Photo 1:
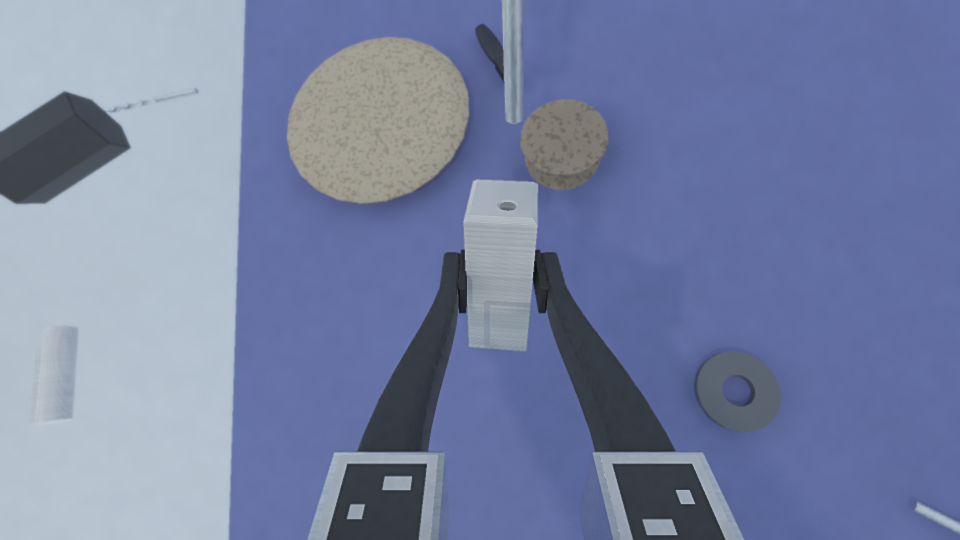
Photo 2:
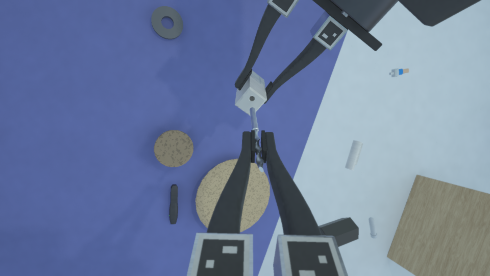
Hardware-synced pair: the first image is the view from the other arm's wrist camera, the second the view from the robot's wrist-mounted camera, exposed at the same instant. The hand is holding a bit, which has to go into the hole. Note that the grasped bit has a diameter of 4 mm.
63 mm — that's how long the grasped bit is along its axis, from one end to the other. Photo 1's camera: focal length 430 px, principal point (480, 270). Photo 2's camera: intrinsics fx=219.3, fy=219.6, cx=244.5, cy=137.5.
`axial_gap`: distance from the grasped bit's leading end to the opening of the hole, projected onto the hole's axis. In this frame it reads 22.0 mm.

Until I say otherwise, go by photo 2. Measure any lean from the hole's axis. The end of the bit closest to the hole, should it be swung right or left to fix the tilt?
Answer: It should be swung right.
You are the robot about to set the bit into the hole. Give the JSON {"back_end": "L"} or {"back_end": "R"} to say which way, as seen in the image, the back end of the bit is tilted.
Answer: {"back_end": "R"}
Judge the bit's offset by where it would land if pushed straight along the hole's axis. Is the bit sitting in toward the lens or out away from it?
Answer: in
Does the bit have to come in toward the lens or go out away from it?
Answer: out
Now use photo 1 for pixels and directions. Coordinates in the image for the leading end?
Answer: (514, 120)
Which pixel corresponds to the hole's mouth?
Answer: (507, 205)
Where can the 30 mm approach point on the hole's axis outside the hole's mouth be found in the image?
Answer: (511, 79)
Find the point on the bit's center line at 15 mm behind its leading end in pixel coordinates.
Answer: (513, 45)
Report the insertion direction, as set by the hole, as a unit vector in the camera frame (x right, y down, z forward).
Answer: [0.01, 0.76, 0.65]
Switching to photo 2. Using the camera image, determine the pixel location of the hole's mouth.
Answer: (252, 98)
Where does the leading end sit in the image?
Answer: (252, 109)
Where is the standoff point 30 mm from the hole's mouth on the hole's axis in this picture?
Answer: (252, 116)
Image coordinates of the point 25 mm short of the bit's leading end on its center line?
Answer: (255, 128)
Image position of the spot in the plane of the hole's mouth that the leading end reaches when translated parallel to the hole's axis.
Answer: (252, 97)
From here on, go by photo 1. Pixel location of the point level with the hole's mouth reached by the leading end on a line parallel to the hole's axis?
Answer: (511, 207)
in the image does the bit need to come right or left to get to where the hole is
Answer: left
